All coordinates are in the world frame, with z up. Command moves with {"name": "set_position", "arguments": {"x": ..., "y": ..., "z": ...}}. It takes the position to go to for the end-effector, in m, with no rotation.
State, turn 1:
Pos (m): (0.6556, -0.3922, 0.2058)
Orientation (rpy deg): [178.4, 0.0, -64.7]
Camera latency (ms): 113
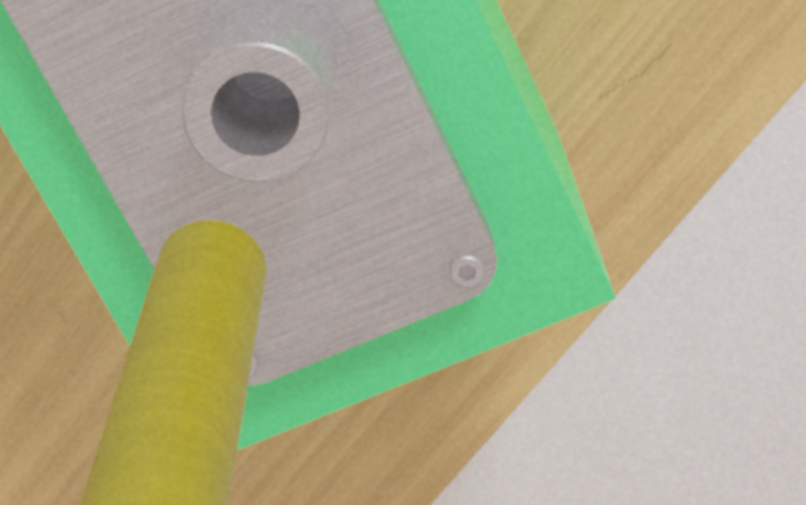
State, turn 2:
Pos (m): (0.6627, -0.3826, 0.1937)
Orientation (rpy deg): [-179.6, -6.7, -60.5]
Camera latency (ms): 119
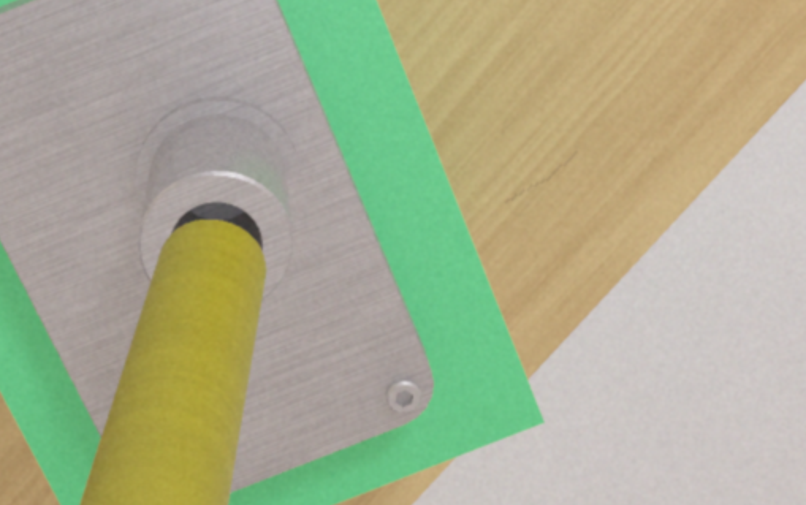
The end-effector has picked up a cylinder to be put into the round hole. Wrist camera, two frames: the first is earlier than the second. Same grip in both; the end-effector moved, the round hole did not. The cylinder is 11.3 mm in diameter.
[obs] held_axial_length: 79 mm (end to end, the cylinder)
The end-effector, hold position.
{"name": "set_position", "arguments": {"x": 0.6627, "y": -0.3826, "z": 0.1937}}

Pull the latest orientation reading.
[-179.6, -6.7, -60.5]

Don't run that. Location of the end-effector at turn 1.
(0.6556, -0.3922, 0.2058)
